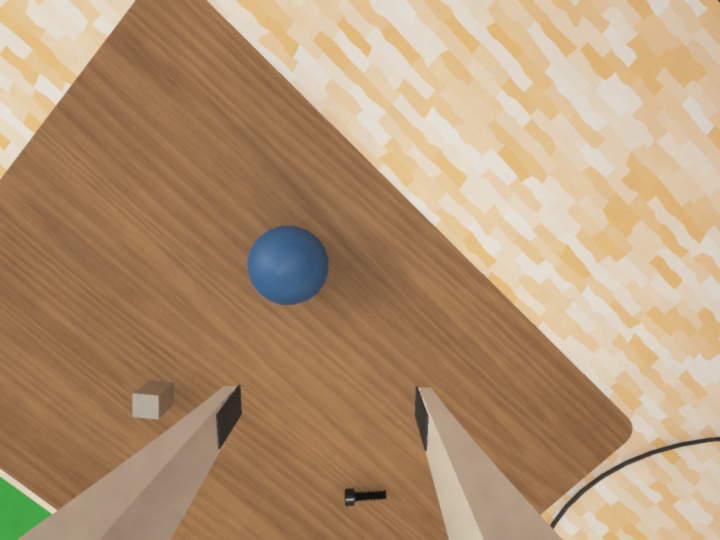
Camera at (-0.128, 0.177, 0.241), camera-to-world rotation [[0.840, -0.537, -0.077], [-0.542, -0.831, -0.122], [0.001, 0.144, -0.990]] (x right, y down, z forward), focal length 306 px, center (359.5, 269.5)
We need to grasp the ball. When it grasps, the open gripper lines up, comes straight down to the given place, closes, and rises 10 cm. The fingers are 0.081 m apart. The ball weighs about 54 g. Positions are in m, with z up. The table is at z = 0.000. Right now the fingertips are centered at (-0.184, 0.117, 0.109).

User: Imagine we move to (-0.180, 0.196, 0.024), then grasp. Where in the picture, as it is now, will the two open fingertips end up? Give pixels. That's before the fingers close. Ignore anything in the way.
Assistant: (225, 241) and (340, 242)

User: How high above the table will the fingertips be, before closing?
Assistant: 0.024 m

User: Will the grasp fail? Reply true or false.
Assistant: false
